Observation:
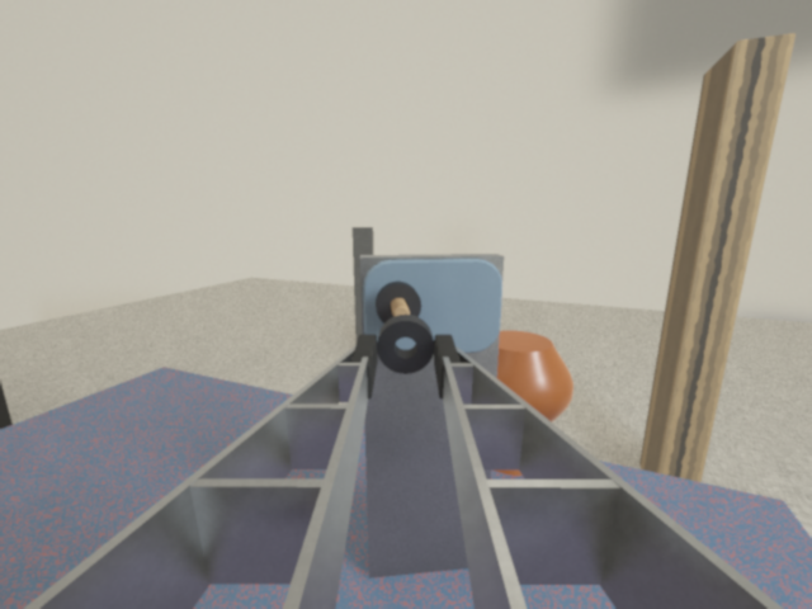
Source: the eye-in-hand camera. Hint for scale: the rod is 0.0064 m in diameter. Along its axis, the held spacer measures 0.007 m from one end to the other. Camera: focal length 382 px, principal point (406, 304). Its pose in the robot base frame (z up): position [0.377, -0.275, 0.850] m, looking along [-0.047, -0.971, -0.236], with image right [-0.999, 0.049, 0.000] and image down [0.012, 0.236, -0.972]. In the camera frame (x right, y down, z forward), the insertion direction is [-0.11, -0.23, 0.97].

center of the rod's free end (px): (401, 314)
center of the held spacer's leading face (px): (405, 339)
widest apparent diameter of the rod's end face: 14 px
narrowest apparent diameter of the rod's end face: 13 px
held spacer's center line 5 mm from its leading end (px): (405, 345)
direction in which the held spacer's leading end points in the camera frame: [0.00, -0.29, 0.96]
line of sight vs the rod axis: 16 degrees
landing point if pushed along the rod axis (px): (401, 327)
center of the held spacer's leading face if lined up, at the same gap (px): (405, 325)
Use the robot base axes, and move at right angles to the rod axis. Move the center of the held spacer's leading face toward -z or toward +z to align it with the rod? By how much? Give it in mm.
+z, 5 mm
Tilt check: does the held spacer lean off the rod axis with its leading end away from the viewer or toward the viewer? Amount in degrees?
toward, 1 degree
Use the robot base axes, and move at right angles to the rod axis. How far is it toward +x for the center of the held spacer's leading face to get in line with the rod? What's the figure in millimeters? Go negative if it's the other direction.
0
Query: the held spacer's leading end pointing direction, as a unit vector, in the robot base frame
[-0.05, -1.00, 0.06]
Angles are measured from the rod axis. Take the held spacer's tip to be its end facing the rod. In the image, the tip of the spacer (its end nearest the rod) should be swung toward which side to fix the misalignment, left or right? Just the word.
left
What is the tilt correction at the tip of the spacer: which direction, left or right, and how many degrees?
Left, 7°
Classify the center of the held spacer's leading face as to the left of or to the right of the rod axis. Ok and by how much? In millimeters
left, 2 mm
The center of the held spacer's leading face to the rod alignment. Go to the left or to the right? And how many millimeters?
right, 2 mm
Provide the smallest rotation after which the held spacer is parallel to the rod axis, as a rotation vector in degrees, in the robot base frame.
[3, 0, 6]
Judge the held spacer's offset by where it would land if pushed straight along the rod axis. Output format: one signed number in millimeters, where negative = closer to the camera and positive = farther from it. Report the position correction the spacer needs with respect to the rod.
-5
